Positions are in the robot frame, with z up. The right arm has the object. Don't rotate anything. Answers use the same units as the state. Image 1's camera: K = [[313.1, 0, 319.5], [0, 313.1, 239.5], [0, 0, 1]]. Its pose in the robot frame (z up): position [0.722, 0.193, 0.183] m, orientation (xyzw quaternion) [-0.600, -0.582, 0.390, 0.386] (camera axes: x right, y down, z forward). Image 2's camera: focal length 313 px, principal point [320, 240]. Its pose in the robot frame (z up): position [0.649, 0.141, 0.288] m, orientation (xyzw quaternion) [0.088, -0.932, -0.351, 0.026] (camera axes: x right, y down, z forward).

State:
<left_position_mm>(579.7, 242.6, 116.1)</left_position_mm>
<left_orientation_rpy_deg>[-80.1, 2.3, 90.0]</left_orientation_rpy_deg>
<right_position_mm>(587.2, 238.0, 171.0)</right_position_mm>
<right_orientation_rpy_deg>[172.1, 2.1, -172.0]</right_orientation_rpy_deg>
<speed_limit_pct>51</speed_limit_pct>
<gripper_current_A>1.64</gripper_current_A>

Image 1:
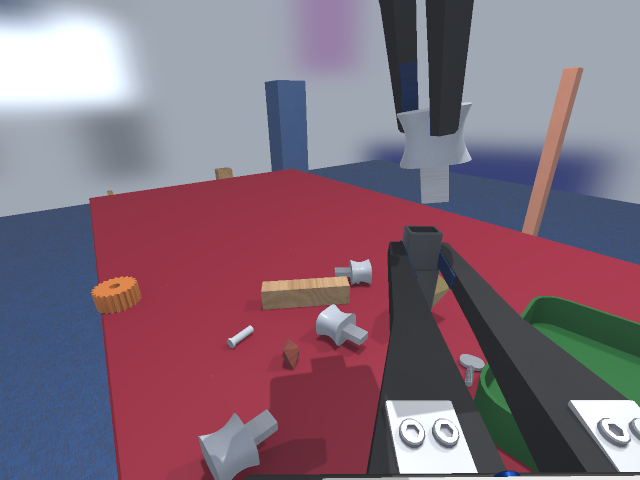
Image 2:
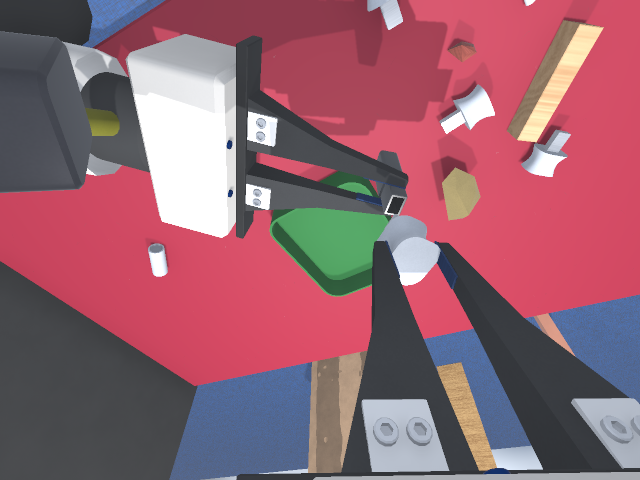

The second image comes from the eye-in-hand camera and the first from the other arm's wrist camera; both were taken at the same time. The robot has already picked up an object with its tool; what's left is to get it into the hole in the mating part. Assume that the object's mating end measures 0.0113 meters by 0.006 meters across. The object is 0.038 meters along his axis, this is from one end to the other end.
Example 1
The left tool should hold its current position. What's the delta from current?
(0.0, 0.0, 0.0)
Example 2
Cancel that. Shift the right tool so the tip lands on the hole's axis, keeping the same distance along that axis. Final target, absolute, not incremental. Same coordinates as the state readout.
(584.4, 236.1, 171.1)
